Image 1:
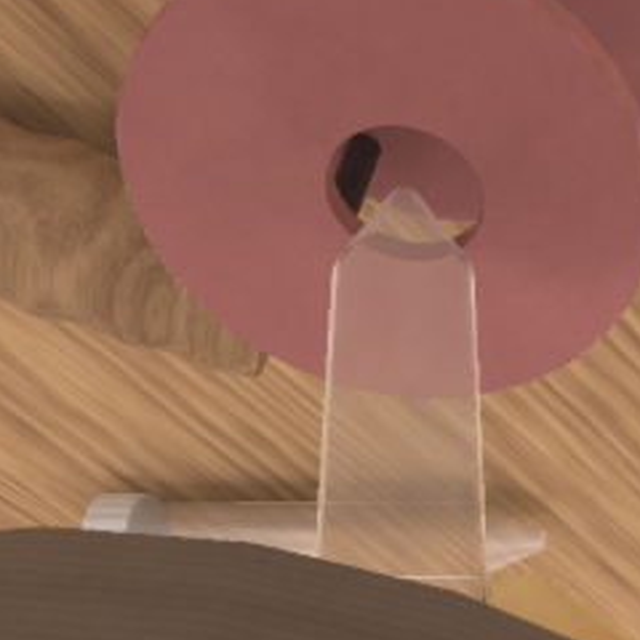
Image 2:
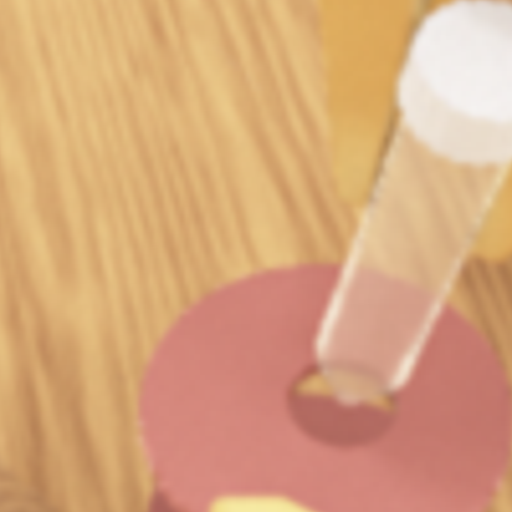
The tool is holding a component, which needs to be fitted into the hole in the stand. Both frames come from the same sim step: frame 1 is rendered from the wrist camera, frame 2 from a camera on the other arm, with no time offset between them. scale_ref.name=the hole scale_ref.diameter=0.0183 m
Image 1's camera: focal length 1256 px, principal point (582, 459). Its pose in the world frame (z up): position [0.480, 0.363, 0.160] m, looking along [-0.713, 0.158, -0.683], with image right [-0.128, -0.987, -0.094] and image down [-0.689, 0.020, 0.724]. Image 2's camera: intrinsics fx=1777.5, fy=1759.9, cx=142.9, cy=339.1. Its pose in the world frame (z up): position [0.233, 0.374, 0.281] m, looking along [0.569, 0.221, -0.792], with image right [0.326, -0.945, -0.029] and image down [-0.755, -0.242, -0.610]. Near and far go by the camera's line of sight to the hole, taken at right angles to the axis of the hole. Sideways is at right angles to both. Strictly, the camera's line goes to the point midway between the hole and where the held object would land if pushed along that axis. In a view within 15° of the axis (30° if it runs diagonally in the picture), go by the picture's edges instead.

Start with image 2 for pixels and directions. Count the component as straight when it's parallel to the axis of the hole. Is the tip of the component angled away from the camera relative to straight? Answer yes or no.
yes

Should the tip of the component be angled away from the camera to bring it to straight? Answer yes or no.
no

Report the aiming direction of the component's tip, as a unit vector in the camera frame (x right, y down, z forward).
[-0.09, 0.48, 0.87]

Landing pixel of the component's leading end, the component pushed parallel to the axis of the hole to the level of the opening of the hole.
(346, 400)

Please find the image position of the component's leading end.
(346, 393)

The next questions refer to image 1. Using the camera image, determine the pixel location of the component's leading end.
(404, 200)

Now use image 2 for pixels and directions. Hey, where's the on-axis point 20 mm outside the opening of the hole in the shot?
(350, 328)

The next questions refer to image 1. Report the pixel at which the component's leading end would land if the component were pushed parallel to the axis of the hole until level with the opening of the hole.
(407, 191)

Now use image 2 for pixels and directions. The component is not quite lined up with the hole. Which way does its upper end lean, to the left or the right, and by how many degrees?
To the right, 8°

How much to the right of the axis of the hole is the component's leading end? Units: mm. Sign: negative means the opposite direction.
0.5

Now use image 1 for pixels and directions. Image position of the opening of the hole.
(404, 196)

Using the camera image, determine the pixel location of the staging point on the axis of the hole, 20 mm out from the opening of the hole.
(367, 310)

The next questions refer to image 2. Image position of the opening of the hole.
(342, 402)
